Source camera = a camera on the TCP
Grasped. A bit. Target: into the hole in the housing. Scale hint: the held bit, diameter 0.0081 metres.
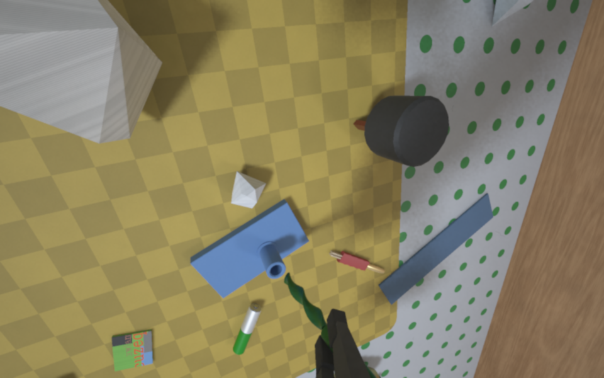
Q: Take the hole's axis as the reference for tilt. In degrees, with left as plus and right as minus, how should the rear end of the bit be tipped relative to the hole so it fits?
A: +8°

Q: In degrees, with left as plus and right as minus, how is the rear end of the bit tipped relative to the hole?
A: -8°

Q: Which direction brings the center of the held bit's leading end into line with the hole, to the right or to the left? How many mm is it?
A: left, 4.2 mm

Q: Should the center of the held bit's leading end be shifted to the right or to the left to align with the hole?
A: left

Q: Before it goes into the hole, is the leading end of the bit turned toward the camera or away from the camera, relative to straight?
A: away

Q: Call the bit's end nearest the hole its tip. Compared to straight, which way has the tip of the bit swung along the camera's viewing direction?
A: Away from the camera

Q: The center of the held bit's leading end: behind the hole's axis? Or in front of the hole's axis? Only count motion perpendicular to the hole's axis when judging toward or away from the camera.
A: behind

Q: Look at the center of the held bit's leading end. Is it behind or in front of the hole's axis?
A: behind

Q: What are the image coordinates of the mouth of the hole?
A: (276, 270)

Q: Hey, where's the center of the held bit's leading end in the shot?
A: (287, 277)

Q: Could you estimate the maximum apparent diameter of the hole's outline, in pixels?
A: 13 px

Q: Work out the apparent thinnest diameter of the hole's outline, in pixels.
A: 10 px

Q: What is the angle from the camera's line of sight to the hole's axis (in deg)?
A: 40°

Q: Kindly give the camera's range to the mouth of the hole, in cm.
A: 18.1 cm

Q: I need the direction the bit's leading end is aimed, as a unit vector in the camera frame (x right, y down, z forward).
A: [-0.46, -0.24, 0.85]

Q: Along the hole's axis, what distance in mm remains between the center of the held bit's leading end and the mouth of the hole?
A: 7.2 mm

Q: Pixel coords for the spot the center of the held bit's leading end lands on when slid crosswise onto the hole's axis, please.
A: (279, 277)

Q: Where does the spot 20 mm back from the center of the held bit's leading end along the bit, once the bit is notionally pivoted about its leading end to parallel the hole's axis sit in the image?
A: (297, 299)

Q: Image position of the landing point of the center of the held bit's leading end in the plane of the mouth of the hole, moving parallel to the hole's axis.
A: (283, 271)
